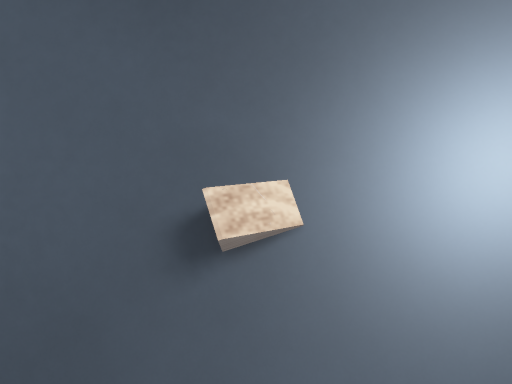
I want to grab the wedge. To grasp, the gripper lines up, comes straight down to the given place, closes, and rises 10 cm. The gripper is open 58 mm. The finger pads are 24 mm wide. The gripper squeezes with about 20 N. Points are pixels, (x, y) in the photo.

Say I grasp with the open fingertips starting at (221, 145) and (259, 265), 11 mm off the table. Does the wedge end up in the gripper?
Yes.
